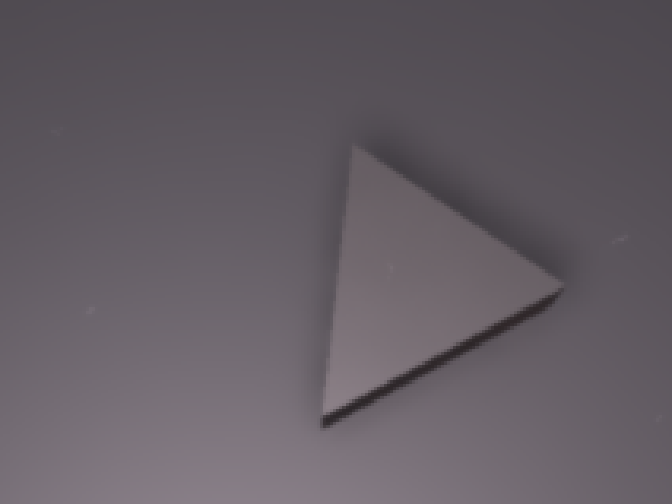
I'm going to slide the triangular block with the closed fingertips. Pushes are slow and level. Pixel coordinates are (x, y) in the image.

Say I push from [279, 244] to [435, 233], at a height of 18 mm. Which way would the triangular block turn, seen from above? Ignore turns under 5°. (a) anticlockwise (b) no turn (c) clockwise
c
